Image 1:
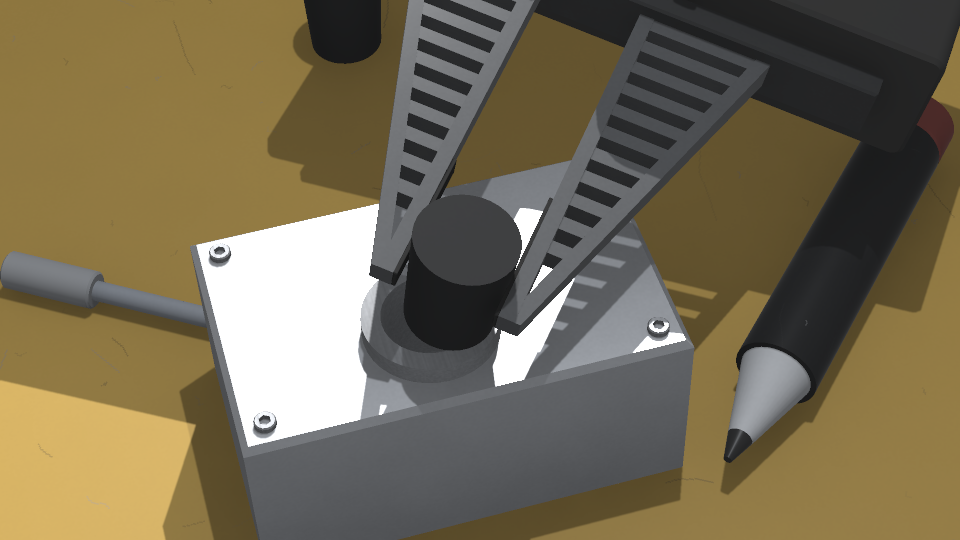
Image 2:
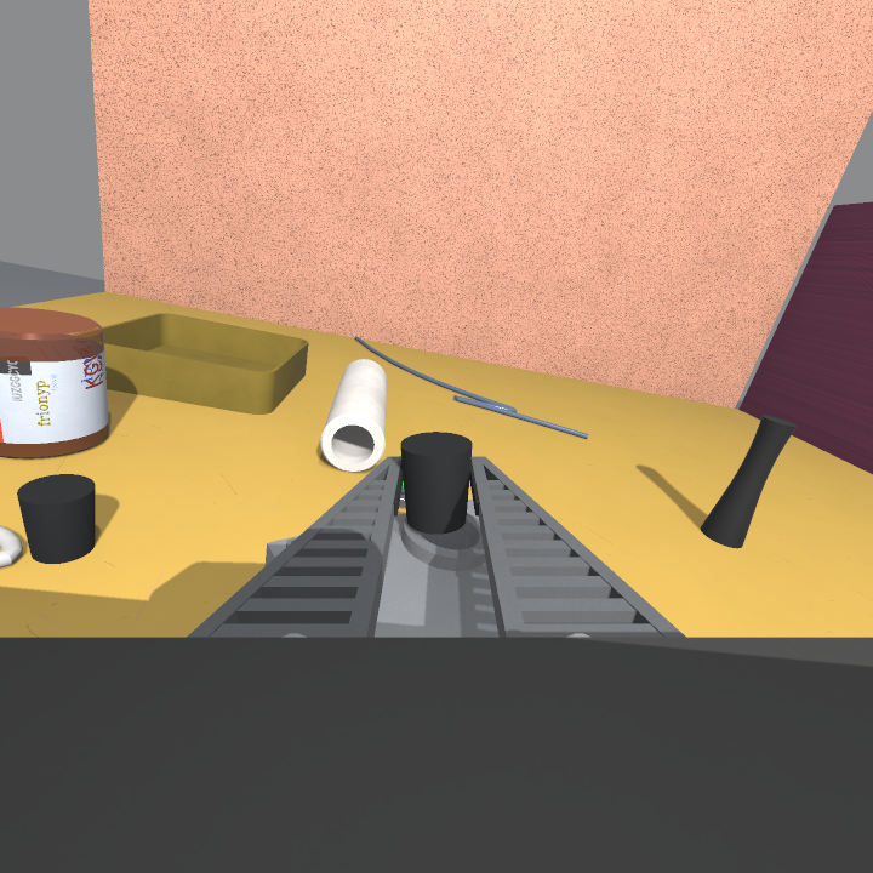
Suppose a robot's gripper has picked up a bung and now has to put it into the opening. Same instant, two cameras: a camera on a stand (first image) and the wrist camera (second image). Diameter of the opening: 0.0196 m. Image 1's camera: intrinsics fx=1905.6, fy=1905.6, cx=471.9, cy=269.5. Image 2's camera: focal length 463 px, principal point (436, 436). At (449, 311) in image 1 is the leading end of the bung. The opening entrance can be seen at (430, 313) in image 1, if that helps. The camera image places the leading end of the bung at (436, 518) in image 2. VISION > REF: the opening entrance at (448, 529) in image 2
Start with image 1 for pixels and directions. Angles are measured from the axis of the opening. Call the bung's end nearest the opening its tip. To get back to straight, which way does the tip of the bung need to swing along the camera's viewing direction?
Toward the camera
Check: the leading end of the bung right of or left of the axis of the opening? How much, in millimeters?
Right, 3.7 mm
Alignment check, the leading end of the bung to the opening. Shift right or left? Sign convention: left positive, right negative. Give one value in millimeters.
3.7
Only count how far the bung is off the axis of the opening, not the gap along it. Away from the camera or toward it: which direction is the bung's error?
Toward the camera.
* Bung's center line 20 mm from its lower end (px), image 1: (464, 252)
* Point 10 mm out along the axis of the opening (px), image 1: (428, 280)
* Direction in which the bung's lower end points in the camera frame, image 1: [-0.15, 0.56, 0.81]
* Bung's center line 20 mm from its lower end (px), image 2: (436, 456)
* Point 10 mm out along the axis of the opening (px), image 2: (455, 501)
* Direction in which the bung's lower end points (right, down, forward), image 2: [0.00, 0.94, 0.33]
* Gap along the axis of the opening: 2.9 mm
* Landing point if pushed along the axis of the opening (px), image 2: (434, 526)
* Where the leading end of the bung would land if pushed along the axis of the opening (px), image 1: (449, 320)
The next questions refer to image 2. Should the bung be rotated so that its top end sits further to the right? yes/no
yes
